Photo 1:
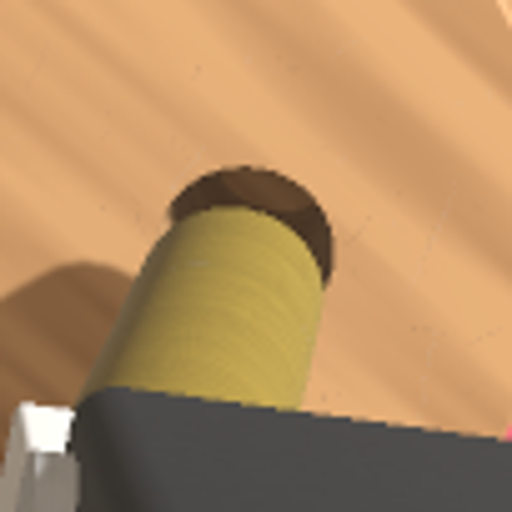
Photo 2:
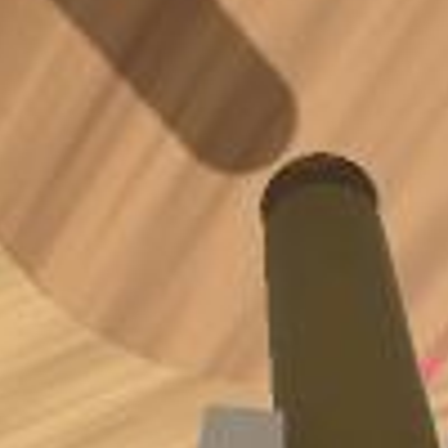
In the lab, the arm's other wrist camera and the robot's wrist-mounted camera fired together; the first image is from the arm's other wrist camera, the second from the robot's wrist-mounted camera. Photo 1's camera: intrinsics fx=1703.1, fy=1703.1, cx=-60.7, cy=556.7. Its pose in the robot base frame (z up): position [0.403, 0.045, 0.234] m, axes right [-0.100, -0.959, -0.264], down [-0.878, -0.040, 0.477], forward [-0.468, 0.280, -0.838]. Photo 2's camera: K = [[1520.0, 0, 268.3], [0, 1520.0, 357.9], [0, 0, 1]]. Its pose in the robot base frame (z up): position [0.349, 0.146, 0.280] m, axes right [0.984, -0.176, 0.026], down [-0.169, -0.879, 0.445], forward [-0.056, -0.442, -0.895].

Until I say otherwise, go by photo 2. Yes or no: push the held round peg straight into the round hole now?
Yes. It's lined up and straight, so push it straight in.
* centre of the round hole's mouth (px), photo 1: [243, 254]
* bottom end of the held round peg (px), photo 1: [229, 297]
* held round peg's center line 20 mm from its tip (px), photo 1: [199, 381]
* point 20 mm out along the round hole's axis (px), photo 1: [217, 327]
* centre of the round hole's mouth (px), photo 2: [319, 210]
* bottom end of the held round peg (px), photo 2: [324, 241]
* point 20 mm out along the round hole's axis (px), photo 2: [328, 262]
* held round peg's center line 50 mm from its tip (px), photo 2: [350, 411]
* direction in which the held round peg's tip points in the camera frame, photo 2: [-0.03, -0.45, 0.90]
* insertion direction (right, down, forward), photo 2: [-0.03, -0.45, 0.90]
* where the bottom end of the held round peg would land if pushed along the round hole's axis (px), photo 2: [319, 210]
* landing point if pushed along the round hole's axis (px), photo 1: [244, 254]
